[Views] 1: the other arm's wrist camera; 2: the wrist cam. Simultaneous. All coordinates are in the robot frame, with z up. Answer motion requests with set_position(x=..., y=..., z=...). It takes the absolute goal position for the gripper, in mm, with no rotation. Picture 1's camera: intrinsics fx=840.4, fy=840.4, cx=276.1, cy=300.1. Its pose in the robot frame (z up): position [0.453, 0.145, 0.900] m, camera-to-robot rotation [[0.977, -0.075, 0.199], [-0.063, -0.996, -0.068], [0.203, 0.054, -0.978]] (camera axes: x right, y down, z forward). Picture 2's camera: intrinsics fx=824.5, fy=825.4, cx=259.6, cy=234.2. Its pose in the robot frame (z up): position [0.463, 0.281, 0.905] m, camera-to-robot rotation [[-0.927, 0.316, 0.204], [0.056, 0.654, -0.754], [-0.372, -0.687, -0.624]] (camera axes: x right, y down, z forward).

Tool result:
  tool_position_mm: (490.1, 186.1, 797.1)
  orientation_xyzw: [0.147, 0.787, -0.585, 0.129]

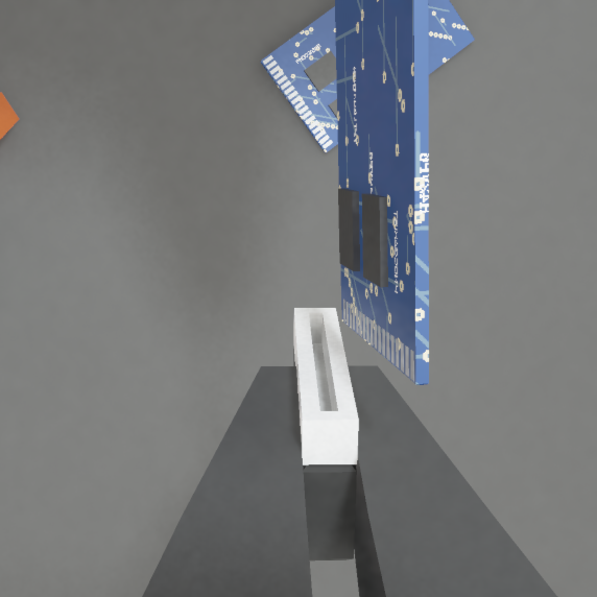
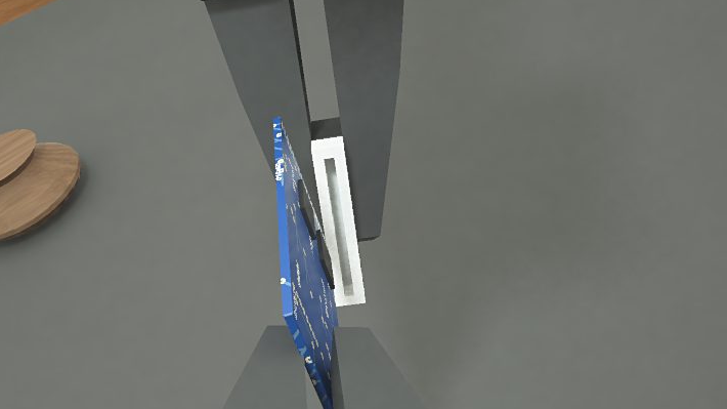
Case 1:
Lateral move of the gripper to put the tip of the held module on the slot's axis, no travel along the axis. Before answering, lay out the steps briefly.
Now at (490.1, 186.1, 797.1)
Move by (-3.4, 5.0, -16.7)
x: 490.1 - 3.4 = 486.7
y: 186.1 + 5.0 = 191.1
z: 797.1 - 16.7 = 780.4
Answer: set_position(x=486.7, y=191.1, z=780.4)
